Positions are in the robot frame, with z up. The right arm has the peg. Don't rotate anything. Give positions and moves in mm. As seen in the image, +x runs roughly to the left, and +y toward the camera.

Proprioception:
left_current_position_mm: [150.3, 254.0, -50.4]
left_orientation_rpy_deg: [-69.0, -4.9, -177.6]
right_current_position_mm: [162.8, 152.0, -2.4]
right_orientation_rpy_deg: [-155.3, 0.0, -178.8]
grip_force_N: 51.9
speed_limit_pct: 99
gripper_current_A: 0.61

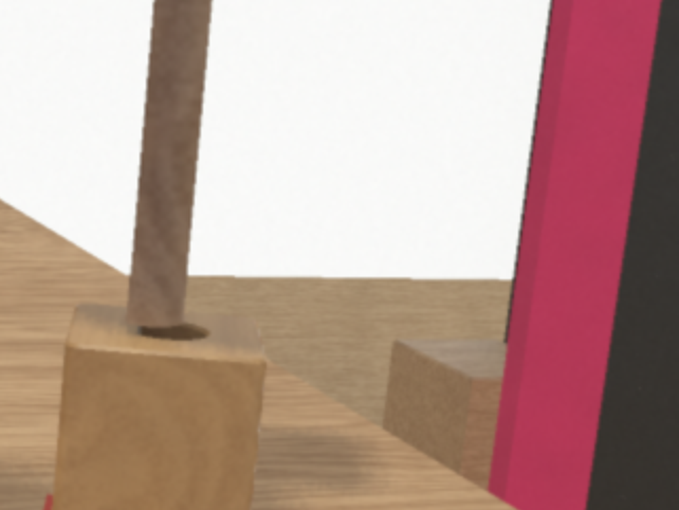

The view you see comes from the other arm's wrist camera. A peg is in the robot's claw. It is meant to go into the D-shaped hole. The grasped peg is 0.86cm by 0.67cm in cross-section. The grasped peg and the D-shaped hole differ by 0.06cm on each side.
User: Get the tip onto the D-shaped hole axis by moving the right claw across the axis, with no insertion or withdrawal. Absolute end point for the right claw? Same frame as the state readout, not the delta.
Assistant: [160.5, 150.9, -2.4]
